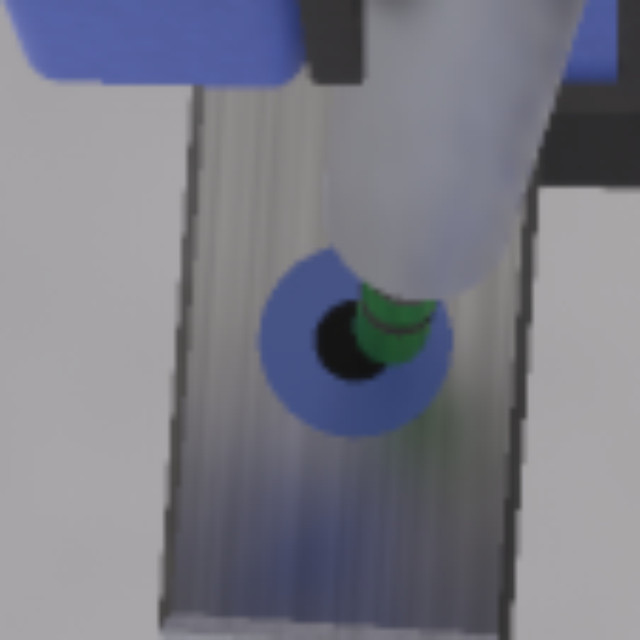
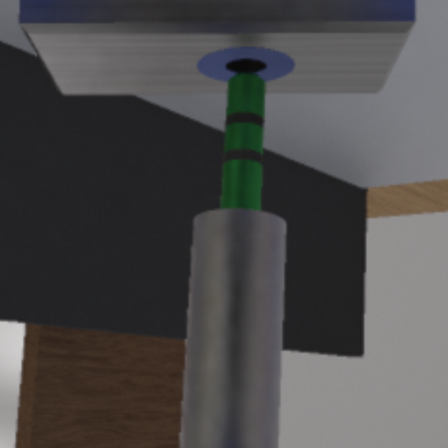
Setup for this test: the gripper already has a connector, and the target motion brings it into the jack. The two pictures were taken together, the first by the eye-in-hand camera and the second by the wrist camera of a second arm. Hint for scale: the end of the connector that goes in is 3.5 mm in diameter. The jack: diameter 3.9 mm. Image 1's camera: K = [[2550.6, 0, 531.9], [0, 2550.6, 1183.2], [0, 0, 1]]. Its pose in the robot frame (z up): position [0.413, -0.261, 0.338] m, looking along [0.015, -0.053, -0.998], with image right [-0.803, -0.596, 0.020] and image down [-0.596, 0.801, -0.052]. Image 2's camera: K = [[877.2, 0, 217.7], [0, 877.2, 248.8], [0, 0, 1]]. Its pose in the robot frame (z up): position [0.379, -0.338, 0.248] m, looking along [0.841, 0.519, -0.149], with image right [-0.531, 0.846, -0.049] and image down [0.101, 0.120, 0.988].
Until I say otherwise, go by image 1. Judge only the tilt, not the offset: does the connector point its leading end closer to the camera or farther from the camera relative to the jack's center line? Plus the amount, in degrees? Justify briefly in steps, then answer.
Leading end at [390, 332]
20 mm back along its center line: [433, 140]
If it were straight, that would be at [374, 159]
The difference has a component of 14.2 px farther from the camera
At about 25.44 px/mm, that's 14.2 / 25.44 = 0.6 mm
Its tail end leans asin(0.6 / 20) = 2° that way, so its leading end points closer to the camera
=> Closer, 2°

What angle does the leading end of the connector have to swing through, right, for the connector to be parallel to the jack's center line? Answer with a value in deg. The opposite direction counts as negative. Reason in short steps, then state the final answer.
Leading end at [390, 332]
20 mm back along its center line: [433, 140]
If it were straight, that would be at [374, 159]
The difference has a component of 60.4 px right
At about 25.47 px/mm, that's 60.4 / 25.47 = 2.4 mm
Its tail end leans asin(2.4 / 20) = 7° that way, so its leading end points left
=> 7

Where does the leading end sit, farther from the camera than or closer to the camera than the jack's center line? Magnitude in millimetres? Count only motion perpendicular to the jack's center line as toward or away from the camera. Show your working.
Image 1: leading end at [390, 332], jack at [355, 341]
Image 2: leading end at [247, 77], jack at [245, 65]
Let g be the gap along the axis, d the offset away from image 1's camera, and s the offset to the right in image 1
s ≈ 1.7 mm
In image 1 it looks 0.2 mm out along the axis: 0.32 g + 0.95 d - 0.02 s = 0.2
In image 2 it looks 1.1 mm out along the axis: 0.93 g + 0.06 d - 0.35 s = 1.1
Solving: g = 1.8 mm, d = -0.4 mm
=> Closer, 0.4 mm
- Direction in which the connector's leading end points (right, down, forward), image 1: [-0.14, 0.05, 0.99]
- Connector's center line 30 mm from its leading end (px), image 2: [231, 407]
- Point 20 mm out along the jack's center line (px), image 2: [246, 276]
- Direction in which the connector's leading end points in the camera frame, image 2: [0.05, -0.96, 0.27]
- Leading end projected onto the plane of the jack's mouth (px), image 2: [247, 59]
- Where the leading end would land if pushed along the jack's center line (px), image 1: [391, 345]

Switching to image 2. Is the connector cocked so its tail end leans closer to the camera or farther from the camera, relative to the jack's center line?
Closer

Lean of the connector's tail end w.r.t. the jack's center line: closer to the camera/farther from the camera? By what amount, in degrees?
Closer, 6°

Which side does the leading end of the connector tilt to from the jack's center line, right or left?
Right

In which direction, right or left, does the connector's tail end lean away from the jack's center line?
Left
